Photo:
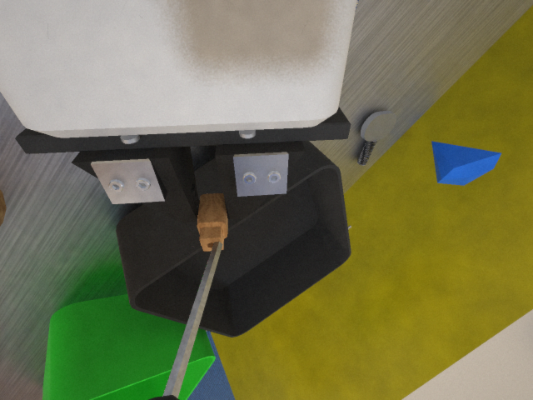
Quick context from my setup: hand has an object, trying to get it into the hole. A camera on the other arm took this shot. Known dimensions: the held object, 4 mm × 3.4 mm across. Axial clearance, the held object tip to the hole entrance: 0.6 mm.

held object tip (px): (218, 244)
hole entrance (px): (211, 245)
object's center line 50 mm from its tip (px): (172, 389)
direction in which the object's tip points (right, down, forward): [0.05, -0.57, 0.82]
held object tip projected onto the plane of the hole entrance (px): (218, 243)

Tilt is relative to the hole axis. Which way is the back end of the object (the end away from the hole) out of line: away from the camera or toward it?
Toward it

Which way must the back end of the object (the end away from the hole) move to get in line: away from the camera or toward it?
Away from the camera

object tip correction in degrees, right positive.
-11

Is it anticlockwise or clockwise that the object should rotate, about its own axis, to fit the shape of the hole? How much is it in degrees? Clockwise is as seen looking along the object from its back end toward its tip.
Can't tell exactly from this view: somewhere between 0 degrees and 43 degrees anticlockwise. A closer look or another angle would help.

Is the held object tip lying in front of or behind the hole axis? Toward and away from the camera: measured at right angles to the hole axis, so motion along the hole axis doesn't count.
in front

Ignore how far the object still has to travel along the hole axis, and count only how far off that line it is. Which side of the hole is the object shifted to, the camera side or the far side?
The camera side, 1.8 mm.

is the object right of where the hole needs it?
yes
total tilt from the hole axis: 16 degrees
